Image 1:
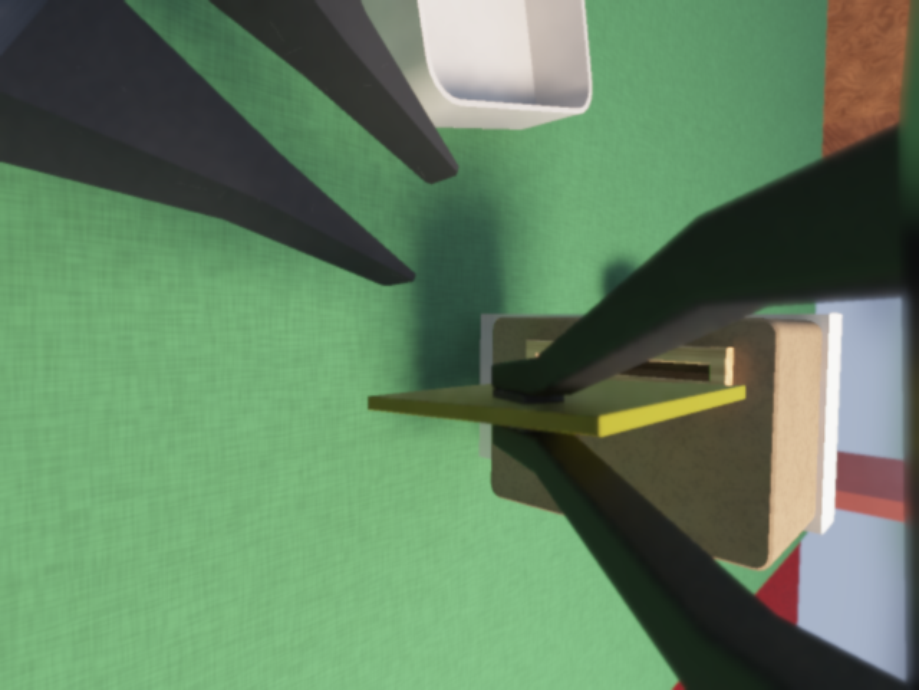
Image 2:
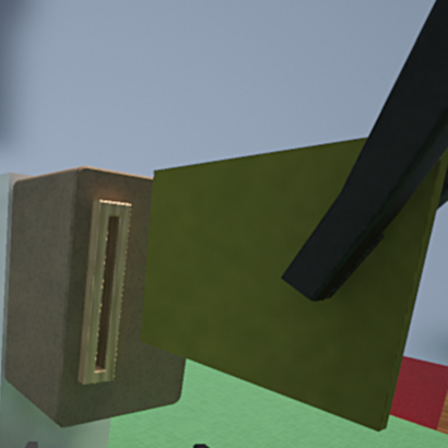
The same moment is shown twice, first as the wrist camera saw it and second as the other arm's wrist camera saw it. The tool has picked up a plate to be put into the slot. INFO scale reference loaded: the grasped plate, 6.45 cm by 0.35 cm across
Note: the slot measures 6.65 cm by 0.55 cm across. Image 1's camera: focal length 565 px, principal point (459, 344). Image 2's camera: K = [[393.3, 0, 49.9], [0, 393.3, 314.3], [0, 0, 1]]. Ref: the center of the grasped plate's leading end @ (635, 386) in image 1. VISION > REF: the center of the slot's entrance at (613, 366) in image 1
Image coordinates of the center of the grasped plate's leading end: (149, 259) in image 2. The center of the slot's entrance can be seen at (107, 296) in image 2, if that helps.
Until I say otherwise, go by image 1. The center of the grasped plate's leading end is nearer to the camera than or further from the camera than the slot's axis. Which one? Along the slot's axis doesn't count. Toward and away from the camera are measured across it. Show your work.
Image 1: leading end at (635, 386), slot at (613, 366)
Image 2: leading end at (149, 259), slot at (107, 296)
Let g be the gap along the axis, d the offset away from image 1's camera, and s the offset downward in image 1
s ≈ 7.6 mm
In image 1 it looks -5.9 mm out along the axis: 0.47 g + 0.88 d - 0.03 s = -5.9
In image 2 it looks -17.8 mm across the axis (down is positive): 0.91 d - 0.4 s = -17.8
Solving: g = 18.3 mm, d = -16.2 mm
Final answer: nearer
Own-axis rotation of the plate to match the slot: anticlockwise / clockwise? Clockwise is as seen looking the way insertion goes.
clockwise
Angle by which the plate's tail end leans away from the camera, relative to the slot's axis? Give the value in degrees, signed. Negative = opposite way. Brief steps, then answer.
If it were straight, the plate would be seen about 26° from end-on
It's seen about 26° from end-on
Its tail end leans 26 - 26 = 0°
Final answer: 0
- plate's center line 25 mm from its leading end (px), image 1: (594, 392)
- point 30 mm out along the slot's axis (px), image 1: (567, 371)
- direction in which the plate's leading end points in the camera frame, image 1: [0.68, -0.01, 0.73]
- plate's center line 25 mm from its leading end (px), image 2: (203, 265)
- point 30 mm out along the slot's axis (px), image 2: (158, 310)
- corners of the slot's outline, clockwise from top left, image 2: (109, 215), (120, 216), (105, 370), (95, 371)
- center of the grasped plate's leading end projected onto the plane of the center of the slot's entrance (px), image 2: (119, 256)
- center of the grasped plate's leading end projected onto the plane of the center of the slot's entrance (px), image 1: (659, 382)
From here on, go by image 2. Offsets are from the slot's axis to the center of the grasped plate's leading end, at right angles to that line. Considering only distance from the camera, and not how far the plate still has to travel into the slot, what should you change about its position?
Move it closer to the camera
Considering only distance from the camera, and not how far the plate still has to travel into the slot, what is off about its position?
It is too far from the camera
